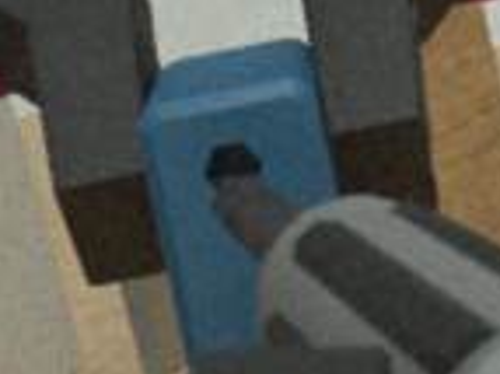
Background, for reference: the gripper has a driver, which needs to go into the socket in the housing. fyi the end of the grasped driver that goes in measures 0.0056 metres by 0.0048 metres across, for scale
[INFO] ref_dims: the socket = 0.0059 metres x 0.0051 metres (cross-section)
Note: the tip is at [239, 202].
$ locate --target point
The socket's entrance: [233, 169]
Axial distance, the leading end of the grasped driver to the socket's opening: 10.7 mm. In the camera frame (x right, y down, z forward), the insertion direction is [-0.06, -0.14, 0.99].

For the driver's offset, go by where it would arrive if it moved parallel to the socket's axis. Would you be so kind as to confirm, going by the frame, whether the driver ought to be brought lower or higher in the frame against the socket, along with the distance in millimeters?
Higher, 1.0 mm
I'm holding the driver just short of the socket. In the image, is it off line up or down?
down
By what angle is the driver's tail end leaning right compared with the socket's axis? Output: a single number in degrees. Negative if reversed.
+11
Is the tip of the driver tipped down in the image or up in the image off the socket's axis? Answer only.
Down
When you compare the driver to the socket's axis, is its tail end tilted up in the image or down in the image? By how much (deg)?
Up, 3°
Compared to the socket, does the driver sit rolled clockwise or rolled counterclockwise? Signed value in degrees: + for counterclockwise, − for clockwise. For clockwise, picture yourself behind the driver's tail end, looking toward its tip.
-9
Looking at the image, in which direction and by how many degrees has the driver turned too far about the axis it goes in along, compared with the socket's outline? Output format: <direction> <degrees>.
clockwise 9
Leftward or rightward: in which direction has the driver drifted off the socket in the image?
Rightward
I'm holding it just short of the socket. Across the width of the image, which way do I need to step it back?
To the left.
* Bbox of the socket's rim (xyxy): [204, 141, 262, 197]
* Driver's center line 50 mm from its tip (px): [360, 299]
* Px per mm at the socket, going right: 10.4
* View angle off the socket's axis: 11°
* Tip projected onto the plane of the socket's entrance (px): [242, 179]
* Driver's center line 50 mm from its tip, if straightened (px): [219, 346]
